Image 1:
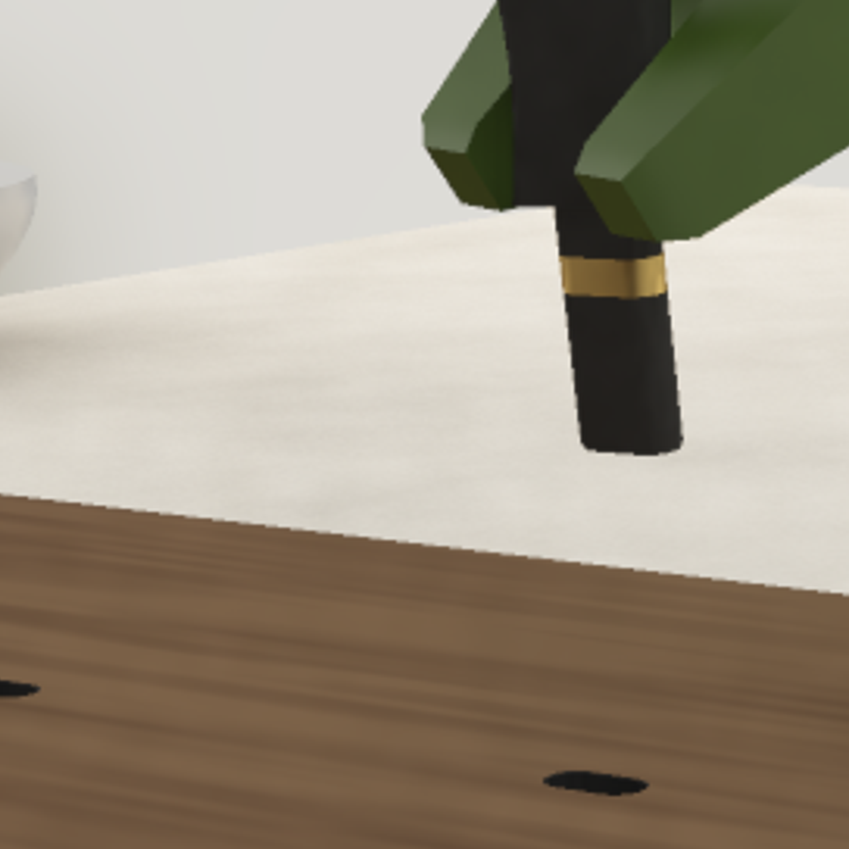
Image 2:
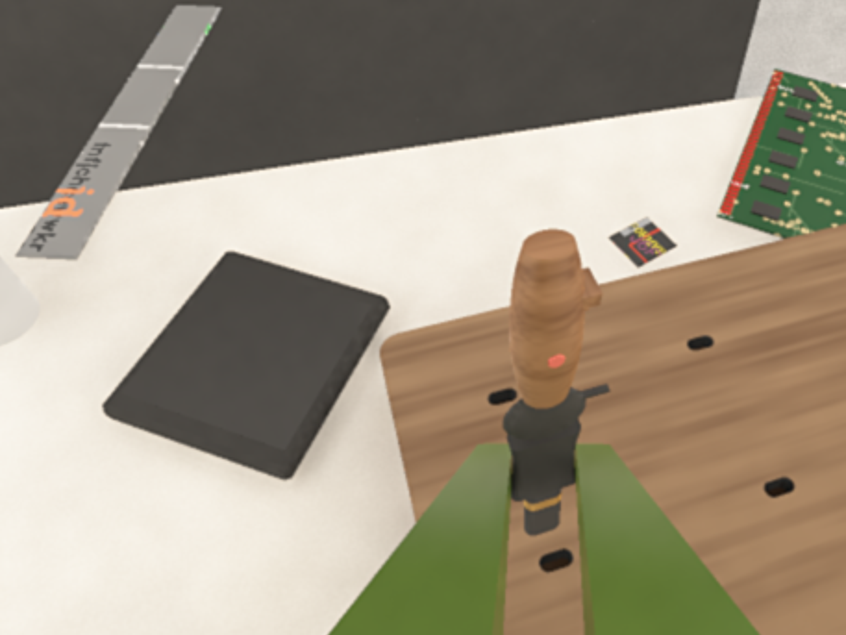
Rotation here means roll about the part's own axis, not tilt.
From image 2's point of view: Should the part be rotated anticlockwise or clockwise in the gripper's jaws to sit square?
clockwise

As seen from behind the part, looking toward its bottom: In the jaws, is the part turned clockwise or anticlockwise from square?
anticlockwise

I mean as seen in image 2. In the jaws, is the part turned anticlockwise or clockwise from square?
anticlockwise

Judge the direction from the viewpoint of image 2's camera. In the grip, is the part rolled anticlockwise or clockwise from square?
anticlockwise
